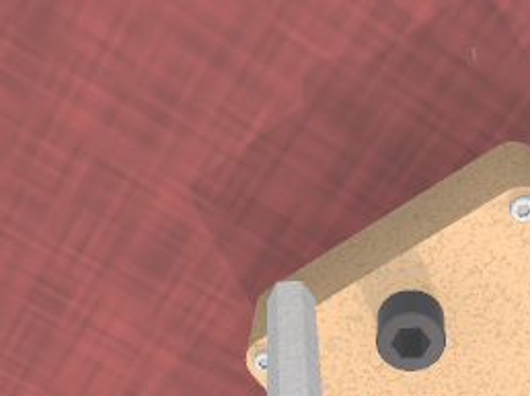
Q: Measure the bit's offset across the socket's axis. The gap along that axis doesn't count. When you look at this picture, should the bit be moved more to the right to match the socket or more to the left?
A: right

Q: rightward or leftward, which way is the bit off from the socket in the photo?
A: leftward

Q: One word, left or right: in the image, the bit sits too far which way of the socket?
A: left

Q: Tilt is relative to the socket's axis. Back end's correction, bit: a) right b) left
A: b

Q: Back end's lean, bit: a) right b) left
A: a

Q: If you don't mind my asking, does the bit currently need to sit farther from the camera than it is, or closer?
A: farther

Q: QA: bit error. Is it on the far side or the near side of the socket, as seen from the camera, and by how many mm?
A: Near side, 32.6 mm
